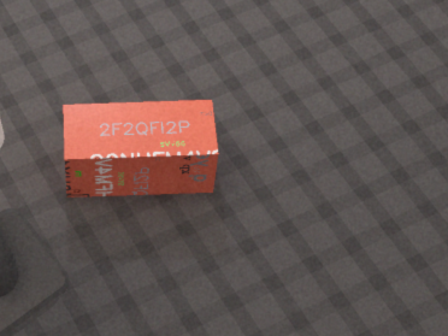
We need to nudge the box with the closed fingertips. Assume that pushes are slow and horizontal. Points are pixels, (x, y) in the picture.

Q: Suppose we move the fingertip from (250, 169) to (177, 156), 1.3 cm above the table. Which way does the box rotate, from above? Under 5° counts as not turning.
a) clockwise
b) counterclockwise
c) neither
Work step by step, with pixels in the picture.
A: In the picture, it goes mostly left.
The center of mass is at (138, 148).
The push's line passes through the center of mass.
Pushing left, through the center of mass, slides it with almost no turn.
Answer: c
